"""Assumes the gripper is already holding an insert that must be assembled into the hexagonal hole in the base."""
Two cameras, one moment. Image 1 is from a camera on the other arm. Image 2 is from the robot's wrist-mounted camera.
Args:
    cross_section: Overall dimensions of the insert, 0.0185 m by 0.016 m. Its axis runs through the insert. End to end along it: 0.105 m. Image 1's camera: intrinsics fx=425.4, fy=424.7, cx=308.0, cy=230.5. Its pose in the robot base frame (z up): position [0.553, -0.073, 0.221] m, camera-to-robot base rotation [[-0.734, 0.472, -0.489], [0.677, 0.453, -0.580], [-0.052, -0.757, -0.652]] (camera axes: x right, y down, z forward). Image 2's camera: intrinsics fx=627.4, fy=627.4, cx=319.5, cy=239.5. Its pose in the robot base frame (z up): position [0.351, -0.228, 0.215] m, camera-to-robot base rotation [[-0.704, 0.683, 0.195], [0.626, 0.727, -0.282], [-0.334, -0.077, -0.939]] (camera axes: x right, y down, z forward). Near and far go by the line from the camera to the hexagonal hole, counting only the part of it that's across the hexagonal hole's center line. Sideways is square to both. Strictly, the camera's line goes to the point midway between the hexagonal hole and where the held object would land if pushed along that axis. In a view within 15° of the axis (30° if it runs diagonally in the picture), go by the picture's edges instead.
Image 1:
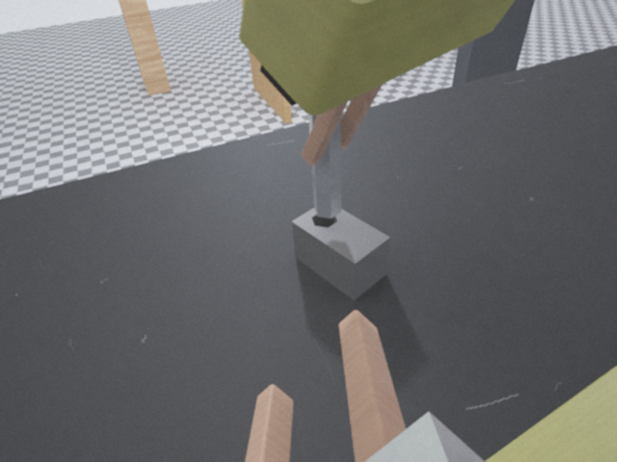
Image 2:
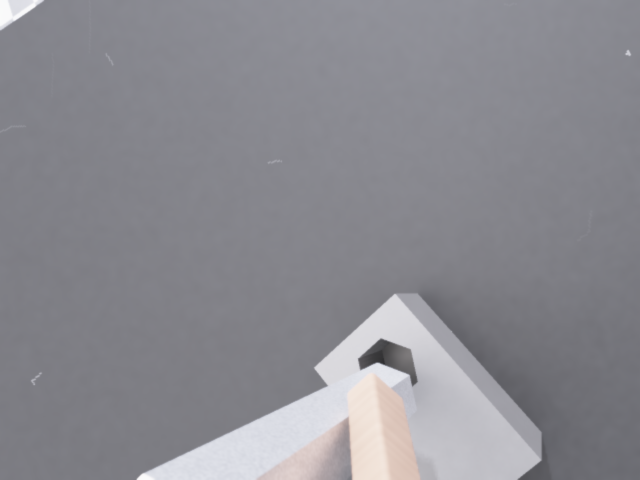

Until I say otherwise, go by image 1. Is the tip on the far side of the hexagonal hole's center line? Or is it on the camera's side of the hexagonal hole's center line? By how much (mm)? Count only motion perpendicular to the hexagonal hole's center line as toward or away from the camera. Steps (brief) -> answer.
Image 1: tip at (327, 209), hexagonal hole at (324, 219)
Image 2: tip at (384, 397), hexagonal hole at (387, 370)
Let g be the gap along the axis, d the offset away from image 1's camera, and s the offset to the right in image 1
s ≈ 2.3 mm
In image 1 it looks 6.2 mm out along the axis: 0.77 g + 0.63 d = 6.2
In image 2 it looks 6.0 mm across the axis (down is positive): -0.87 d + 0.49 s = 6.0
Solving: g = 12.6 mm, d = -5.6 mm
=> 5.6 mm to the camera's side
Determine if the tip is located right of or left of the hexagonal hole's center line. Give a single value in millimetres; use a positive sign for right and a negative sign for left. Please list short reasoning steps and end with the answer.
Tip at (327, 209), hexagonal hole at (324, 219)
Gap along the axis ≈ 12.6 mm
Pushed straight in, it lands at (328, 224)
Its miss has a component of 3.4 px right
Scale that way ≈ 1.46 px/mm
Offset = 3.4 / 1.46 = 2.3 mm
=> +2.3
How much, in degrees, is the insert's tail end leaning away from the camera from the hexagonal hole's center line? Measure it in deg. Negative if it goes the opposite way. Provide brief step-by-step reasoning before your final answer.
If it were straight, the insert would be seen about 52° from end-on
It's seen about 51° from end-on
Its tail end leans 52 - 51 = 1° towards the camera, so its tip points away from the camera
=> -1
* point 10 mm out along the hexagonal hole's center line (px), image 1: (324, 207)
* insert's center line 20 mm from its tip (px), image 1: (326, 185)
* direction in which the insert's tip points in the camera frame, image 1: [0.06, 0.75, 0.66]
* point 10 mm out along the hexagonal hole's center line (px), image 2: (378, 374)
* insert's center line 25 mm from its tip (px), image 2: (358, 415)
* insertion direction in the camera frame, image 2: [0.33, 0.08, 0.94]
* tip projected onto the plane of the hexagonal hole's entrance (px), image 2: (394, 390)
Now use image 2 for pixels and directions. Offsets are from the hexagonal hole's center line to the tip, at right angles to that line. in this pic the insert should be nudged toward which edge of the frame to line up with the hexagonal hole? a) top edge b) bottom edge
a
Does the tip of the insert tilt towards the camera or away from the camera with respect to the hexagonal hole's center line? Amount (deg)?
1° towards
